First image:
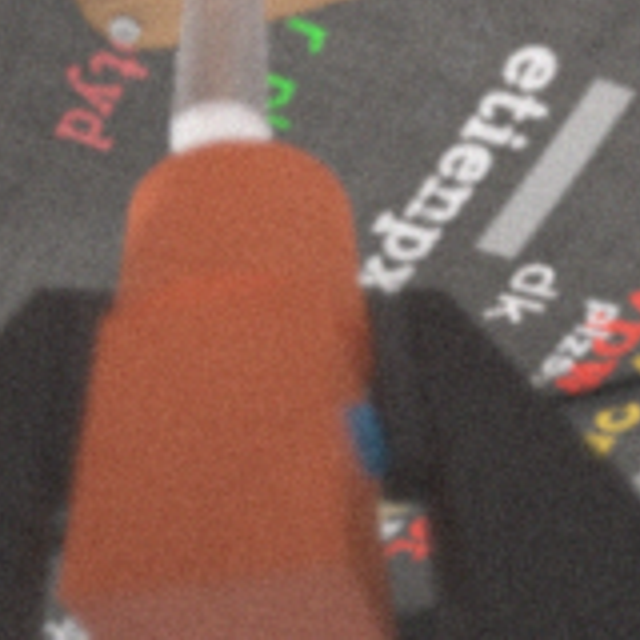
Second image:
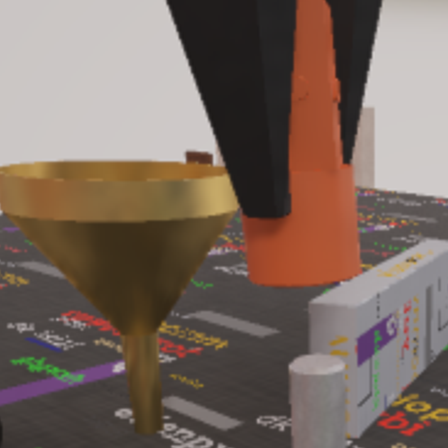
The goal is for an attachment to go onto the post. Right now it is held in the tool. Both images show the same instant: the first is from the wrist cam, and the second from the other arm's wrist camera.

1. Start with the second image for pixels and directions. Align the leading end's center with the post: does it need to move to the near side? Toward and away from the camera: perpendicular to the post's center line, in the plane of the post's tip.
yes
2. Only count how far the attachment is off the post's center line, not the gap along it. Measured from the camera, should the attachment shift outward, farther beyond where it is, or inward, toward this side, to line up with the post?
Inward
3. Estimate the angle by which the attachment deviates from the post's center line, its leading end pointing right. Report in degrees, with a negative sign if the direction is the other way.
+4
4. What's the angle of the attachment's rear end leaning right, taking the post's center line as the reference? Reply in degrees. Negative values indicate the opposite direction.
-4
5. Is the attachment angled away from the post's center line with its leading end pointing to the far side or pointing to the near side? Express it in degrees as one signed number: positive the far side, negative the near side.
-1
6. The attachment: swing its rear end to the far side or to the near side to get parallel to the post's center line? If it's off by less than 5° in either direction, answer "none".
none
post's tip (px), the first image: (220, 146)
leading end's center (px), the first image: (240, 224)
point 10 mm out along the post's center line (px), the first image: (218, 225)
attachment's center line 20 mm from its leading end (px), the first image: (239, 427)
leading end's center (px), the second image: (306, 276)
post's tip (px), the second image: (317, 361)
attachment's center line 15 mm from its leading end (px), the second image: (295, 167)
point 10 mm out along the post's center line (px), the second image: (315, 294)
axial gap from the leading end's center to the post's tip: 12.1 mm
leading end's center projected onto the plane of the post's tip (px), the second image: (308, 356)
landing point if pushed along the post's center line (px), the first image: (240, 126)
